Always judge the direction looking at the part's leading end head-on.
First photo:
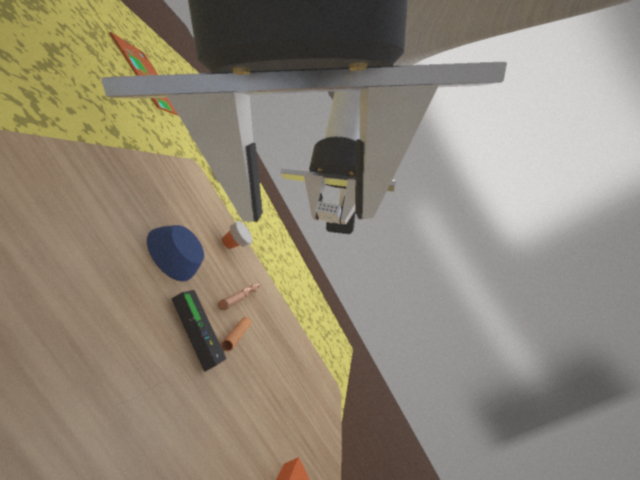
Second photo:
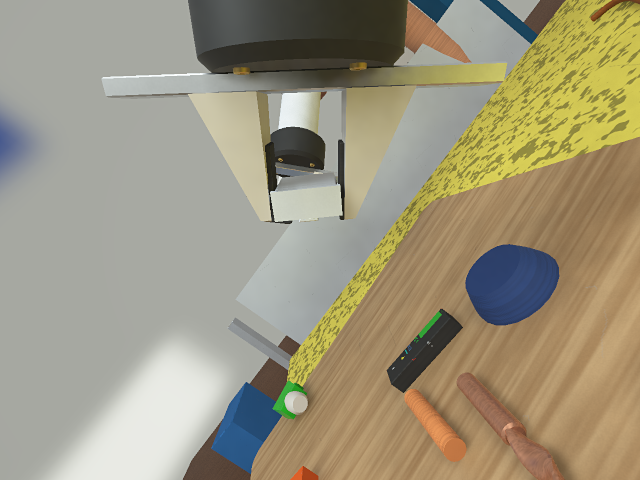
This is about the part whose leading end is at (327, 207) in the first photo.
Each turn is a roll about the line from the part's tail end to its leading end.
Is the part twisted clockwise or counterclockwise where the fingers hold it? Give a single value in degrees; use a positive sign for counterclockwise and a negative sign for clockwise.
-4
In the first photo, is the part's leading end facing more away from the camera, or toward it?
Toward
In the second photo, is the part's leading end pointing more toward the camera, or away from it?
Away
